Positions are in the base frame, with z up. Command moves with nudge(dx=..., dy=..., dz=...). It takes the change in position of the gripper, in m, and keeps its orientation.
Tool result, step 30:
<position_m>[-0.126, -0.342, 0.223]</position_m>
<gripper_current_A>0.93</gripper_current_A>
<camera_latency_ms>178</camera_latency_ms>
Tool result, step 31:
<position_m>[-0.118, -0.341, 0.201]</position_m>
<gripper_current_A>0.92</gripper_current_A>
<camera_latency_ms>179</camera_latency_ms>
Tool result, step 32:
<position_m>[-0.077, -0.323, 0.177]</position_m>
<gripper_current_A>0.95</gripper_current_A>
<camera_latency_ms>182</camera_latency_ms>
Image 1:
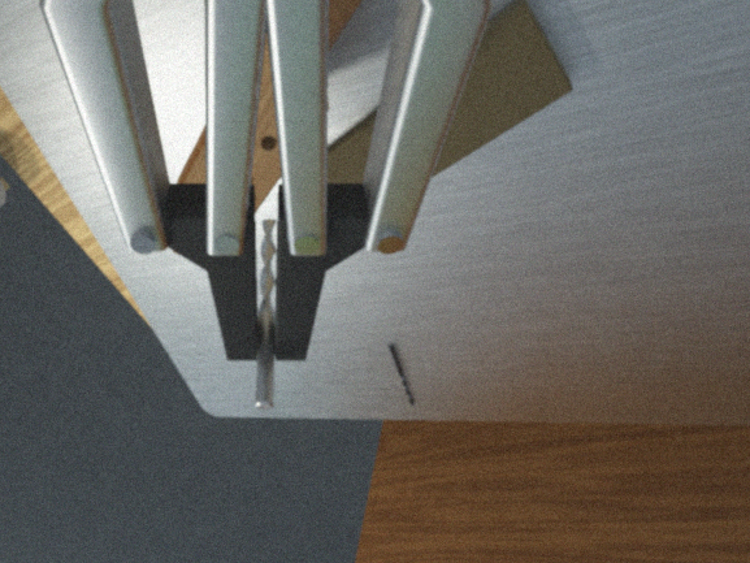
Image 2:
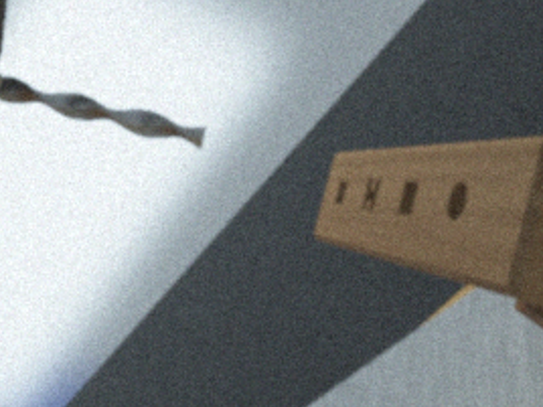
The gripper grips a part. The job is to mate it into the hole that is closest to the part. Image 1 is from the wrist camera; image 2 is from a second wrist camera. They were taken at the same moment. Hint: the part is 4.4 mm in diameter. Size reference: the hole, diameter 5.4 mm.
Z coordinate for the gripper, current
0.177
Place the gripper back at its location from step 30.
nudge(dx=-0.049, dy=-0.019, dz=0.046)
